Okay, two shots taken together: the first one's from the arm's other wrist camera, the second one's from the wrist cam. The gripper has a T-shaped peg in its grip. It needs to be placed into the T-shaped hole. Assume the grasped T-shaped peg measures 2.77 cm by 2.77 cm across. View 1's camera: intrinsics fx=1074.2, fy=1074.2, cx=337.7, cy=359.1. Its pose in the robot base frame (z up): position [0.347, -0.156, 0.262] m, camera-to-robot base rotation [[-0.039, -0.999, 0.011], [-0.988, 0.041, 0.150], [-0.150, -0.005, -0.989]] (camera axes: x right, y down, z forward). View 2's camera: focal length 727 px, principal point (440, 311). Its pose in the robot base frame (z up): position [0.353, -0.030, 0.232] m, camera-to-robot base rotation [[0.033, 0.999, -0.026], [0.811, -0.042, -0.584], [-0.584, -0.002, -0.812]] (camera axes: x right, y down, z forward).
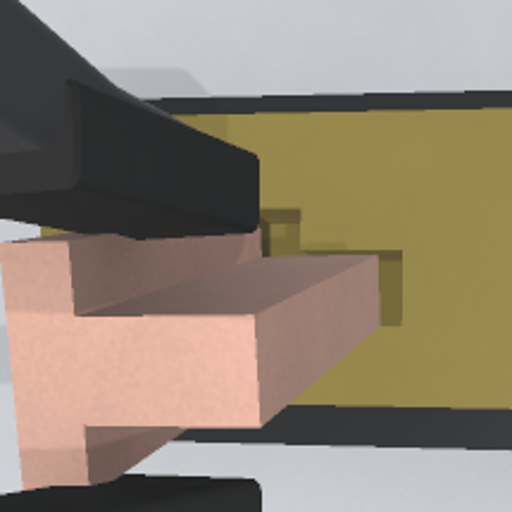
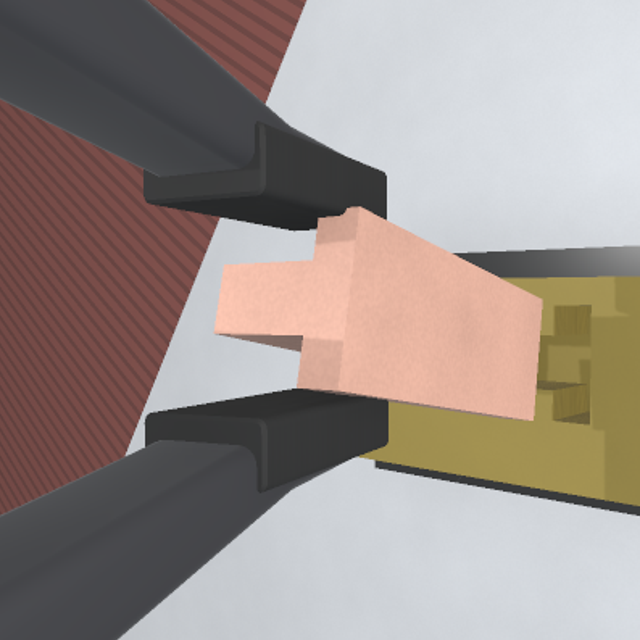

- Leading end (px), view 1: (297, 291)
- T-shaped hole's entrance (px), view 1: (323, 287)
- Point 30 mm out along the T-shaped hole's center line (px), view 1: (293, 274)
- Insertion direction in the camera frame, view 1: [0.15, 0.00, 0.99]
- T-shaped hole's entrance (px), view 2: (537, 362)
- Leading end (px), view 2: (484, 357)
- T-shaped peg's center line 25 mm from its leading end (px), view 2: (428, 341)
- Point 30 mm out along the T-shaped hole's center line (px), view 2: (476, 369)
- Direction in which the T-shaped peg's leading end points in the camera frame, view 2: [0.52, 0.19, 0.84]
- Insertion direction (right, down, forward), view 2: [0.58, 0.00, 0.81]
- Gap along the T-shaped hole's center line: 26.4 mm
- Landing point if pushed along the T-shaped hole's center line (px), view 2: (537, 352)
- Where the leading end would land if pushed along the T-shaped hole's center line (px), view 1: (323, 300)

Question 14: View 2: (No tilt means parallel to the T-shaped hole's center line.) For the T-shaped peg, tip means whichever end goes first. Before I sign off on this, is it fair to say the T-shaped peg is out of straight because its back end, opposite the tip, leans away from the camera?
No

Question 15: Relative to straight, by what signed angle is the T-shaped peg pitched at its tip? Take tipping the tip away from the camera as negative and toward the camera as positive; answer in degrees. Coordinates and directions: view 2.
-5°

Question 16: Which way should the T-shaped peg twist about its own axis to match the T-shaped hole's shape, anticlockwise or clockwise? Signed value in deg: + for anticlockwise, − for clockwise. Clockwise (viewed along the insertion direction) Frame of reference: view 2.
-1

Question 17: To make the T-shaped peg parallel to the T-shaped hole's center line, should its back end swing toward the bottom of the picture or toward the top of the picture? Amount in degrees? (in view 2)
10° down
